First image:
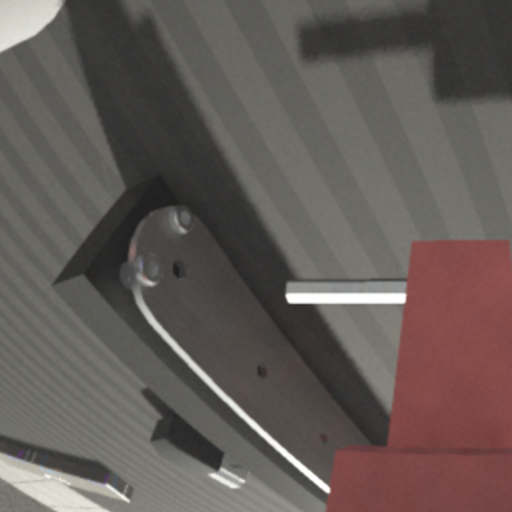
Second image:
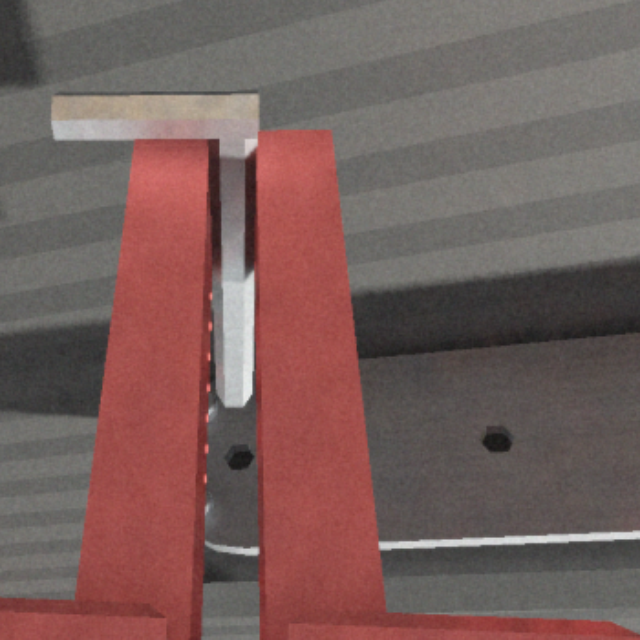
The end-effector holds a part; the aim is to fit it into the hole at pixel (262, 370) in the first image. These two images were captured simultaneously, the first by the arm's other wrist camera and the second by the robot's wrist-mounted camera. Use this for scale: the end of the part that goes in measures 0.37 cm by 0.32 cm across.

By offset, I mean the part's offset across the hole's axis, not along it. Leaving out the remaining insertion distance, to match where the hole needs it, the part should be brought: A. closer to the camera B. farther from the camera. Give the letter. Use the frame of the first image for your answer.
B

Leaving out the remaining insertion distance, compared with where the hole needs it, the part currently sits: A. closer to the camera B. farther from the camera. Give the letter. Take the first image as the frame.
A

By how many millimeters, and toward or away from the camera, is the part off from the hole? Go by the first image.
23.4 mm toward the camera.

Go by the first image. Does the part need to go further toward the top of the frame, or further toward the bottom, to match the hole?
Further toward the bottom

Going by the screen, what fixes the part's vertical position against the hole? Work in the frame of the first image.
Bring it lower

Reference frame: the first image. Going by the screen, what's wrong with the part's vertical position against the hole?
It's high

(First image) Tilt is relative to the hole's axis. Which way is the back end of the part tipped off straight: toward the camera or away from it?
The back end is tipped away from the camera.

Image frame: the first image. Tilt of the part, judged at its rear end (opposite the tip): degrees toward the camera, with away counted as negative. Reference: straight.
-9°

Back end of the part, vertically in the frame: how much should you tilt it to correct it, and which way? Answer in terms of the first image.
9°, up

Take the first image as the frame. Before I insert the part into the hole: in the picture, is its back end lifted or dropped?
Dropped
